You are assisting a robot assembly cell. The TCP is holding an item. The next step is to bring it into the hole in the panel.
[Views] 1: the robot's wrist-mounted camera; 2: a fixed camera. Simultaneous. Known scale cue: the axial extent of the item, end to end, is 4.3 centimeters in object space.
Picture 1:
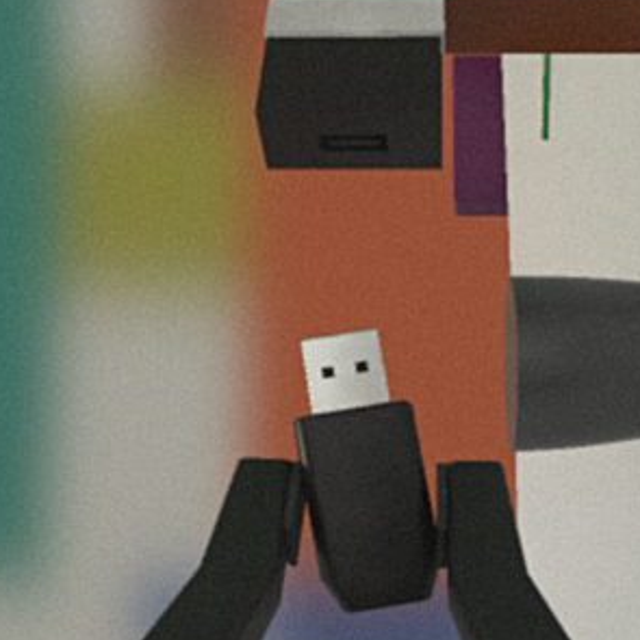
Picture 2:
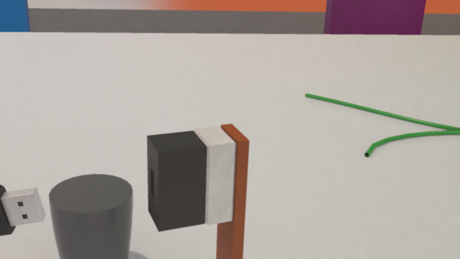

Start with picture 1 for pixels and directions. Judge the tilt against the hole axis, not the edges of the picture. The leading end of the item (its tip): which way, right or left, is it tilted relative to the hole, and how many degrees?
Left, 12°

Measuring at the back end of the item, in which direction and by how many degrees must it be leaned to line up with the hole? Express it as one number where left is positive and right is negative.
+12°

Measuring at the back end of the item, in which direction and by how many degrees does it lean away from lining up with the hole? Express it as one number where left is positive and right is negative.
-12°

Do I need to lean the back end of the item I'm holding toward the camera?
Yes.

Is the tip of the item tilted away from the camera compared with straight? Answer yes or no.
no

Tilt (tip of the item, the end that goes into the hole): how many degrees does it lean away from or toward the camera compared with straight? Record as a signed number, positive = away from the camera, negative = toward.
-18°

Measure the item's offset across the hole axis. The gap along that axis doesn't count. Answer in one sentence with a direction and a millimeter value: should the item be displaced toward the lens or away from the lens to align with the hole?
It should be displaced 3.6 mm away from the lens.

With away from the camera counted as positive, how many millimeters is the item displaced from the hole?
-3.6 mm

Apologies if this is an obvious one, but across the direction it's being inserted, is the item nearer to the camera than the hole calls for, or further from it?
nearer
